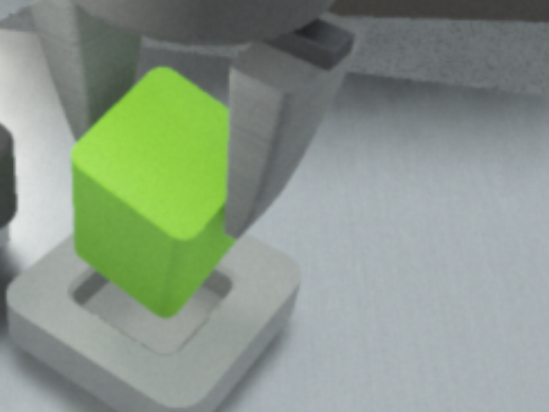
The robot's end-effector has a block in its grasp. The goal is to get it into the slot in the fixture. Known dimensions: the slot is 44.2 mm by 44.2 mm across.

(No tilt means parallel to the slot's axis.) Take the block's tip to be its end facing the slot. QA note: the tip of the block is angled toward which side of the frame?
Left

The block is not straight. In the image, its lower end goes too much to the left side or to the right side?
left

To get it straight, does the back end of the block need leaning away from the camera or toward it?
Away from the camera

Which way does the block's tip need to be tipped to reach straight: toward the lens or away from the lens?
Toward the lens, by 20.8°.

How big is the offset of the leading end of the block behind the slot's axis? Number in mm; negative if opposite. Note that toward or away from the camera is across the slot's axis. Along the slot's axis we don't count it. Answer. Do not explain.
4.8
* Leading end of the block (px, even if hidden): [157, 241]
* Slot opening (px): [155, 285]
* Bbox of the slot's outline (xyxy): [66, 225, 239, 355]
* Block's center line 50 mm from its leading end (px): [169, 172]
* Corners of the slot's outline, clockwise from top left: [66, 292], [143, 225], [239, 278], [168, 355]
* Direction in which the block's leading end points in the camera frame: [-0.17, 0.48, 0.86]
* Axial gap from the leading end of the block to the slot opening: 17.7 mm
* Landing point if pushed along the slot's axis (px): [154, 275]
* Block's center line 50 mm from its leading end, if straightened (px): [166, 127]
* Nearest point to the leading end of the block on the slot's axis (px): [158, 251]
